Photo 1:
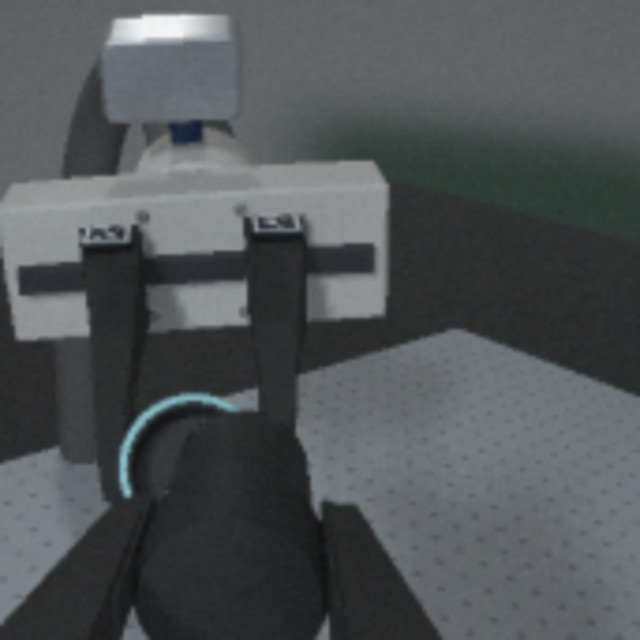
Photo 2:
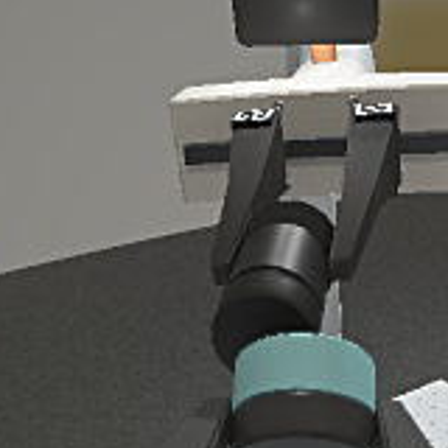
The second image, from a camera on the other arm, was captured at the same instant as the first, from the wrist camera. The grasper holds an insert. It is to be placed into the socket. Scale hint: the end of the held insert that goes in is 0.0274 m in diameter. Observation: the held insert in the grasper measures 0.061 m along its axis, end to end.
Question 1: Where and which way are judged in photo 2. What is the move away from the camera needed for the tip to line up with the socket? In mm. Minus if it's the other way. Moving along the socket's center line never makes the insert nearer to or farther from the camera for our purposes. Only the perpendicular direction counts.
-4
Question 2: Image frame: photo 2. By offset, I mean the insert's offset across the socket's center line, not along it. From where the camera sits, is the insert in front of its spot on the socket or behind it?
behind
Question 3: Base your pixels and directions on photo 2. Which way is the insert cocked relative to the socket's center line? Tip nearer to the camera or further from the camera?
nearer
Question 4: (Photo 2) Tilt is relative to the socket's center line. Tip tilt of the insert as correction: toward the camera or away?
As correction, the tip should be tilted 27° away from the camera.
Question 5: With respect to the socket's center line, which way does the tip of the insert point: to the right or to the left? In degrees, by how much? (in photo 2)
left, 6°
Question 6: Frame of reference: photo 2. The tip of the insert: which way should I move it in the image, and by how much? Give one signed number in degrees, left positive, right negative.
-6°
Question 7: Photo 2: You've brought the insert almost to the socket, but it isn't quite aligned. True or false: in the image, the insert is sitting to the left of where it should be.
True
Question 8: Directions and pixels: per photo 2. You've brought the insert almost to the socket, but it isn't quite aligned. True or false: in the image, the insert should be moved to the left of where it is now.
False
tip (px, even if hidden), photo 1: (243, 470)
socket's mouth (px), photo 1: (193, 466)
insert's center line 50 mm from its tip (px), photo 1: (232, 572)
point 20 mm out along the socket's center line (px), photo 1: (188, 450)
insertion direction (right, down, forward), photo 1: [-0.07, 0.25, 0.96]
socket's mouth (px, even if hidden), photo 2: (305, 367)
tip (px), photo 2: (263, 341)
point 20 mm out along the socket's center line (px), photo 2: (307, 297)
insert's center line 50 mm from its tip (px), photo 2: (288, 254)
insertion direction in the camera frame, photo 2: [0.00, 0.85, -0.52]
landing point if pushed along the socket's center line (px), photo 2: (261, 372)
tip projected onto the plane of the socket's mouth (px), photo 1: (243, 476)
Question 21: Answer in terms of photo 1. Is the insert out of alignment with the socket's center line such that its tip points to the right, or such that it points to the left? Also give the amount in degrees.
right, 2°
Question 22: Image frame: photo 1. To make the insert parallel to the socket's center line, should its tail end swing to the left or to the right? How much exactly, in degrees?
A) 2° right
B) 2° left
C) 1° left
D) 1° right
A
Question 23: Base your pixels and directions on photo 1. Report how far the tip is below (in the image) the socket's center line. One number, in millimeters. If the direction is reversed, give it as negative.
2
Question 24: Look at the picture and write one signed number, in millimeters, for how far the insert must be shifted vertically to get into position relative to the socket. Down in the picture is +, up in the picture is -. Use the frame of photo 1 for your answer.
-2 mm
